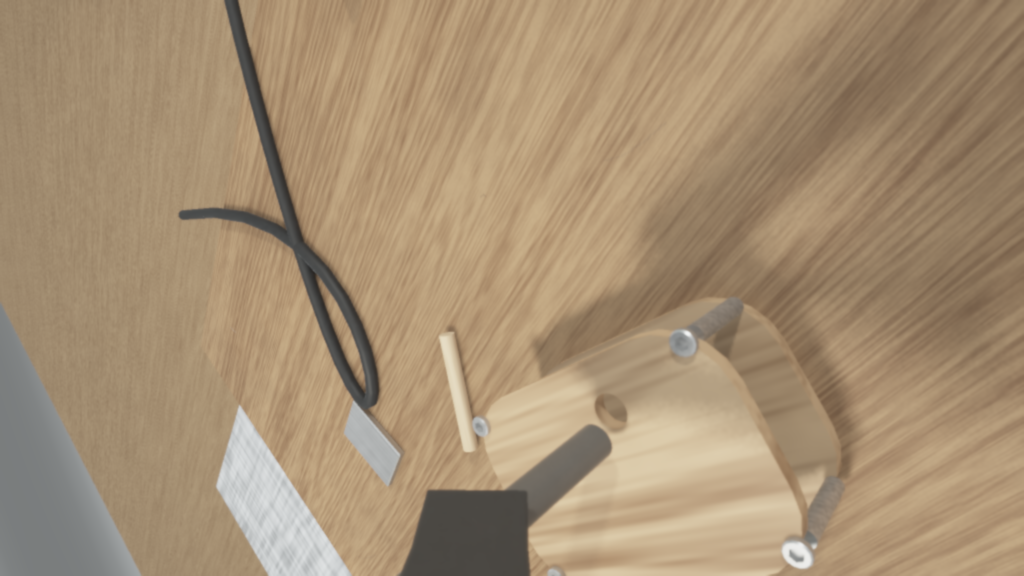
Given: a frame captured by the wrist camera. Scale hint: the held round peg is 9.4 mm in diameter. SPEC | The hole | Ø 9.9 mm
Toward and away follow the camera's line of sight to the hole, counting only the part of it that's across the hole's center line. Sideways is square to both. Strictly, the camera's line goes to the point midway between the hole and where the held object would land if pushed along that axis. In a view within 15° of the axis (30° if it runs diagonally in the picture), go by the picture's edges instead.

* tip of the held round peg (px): (596, 441)
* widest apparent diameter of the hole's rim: 39 px
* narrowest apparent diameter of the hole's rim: 28 px
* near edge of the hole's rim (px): (622, 402)
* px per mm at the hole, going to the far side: 2.9
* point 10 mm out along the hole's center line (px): (589, 427)
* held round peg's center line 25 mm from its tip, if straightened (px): (534, 490)
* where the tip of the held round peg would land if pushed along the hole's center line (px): (612, 428)
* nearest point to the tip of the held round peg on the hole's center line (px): (593, 424)
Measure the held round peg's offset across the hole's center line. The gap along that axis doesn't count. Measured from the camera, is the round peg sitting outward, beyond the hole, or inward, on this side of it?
Outward
